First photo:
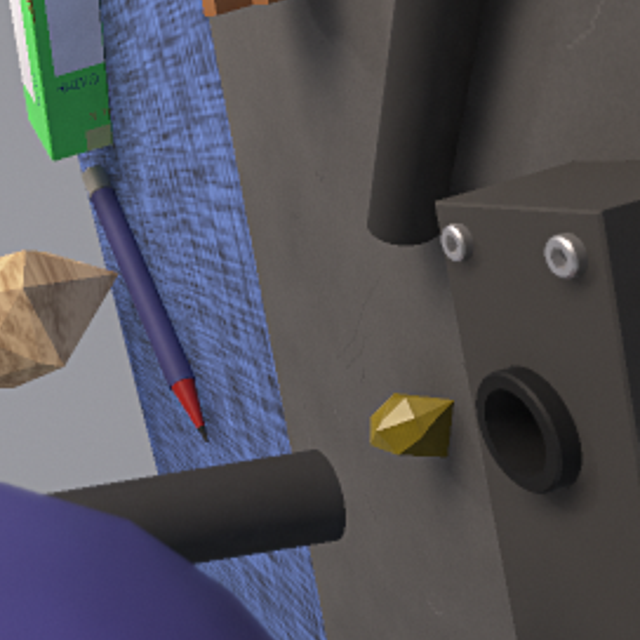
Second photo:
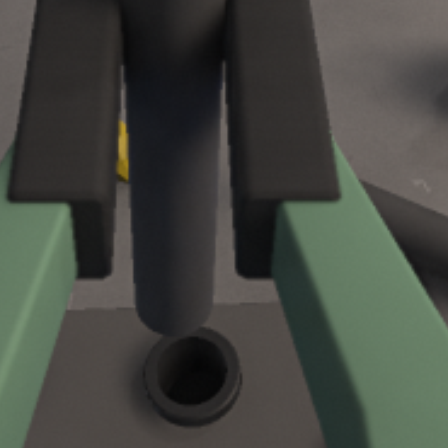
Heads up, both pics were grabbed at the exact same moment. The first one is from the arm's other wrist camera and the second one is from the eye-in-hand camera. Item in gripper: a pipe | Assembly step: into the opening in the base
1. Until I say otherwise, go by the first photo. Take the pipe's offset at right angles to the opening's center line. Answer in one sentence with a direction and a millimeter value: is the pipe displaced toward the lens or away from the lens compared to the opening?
It is displaced 3 mm toward the lens.
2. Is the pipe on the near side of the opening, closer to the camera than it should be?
Yes
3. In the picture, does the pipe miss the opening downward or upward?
It misses downward in the picture.
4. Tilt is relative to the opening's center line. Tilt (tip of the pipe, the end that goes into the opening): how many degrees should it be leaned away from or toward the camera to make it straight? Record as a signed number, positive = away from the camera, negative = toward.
-3°
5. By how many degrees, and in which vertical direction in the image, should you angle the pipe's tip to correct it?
6° up
